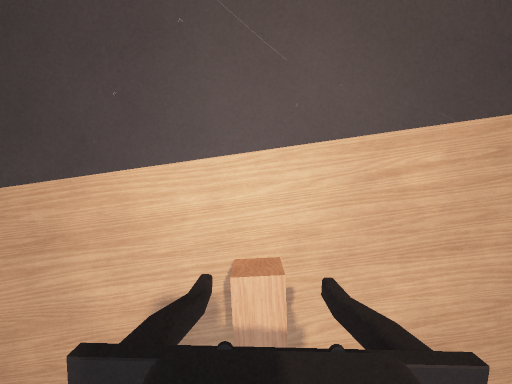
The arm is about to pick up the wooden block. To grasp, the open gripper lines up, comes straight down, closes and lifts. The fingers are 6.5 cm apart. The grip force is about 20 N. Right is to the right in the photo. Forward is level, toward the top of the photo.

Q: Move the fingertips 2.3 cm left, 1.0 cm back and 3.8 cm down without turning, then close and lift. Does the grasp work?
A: No

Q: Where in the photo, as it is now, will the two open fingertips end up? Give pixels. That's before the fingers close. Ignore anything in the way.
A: [192, 270] and [275, 273]

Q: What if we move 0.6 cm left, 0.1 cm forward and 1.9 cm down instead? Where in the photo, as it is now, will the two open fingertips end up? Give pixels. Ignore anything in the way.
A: [209, 267] and [303, 270]

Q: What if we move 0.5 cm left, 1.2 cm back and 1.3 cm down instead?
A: [208, 291] and [306, 294]

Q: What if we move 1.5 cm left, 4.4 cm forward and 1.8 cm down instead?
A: [194, 206] and [292, 209]

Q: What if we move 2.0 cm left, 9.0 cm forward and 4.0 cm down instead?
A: [194, 139] and [281, 143]

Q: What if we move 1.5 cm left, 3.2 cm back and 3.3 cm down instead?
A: [202, 300] and [287, 303]

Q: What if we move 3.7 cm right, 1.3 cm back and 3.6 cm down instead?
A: [269, 275] and [352, 277]
